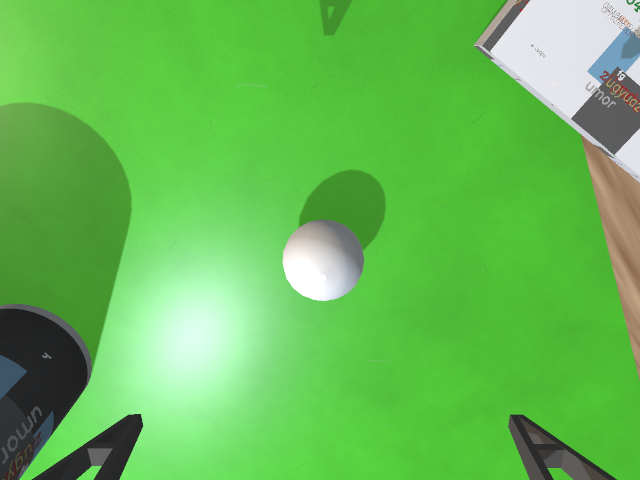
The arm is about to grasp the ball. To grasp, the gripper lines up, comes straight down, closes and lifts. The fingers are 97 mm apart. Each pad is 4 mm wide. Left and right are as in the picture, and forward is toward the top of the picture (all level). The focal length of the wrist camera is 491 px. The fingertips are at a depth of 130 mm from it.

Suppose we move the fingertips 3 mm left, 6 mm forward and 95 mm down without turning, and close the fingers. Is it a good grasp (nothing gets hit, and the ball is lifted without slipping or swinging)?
Yes.

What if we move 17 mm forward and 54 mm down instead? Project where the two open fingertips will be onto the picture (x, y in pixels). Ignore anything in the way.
[190, 275] and [465, 272]

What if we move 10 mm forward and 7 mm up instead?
[126, 407] and [524, 407]
